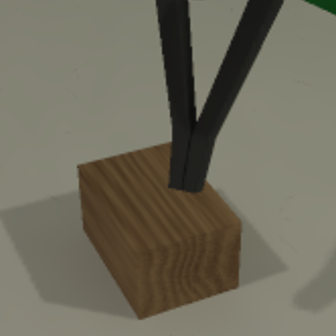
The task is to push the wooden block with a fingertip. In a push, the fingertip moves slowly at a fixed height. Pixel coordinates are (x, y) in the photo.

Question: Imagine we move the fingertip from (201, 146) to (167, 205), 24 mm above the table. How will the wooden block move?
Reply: It slides, and turns counterclockwise by about 20° (seen from above).
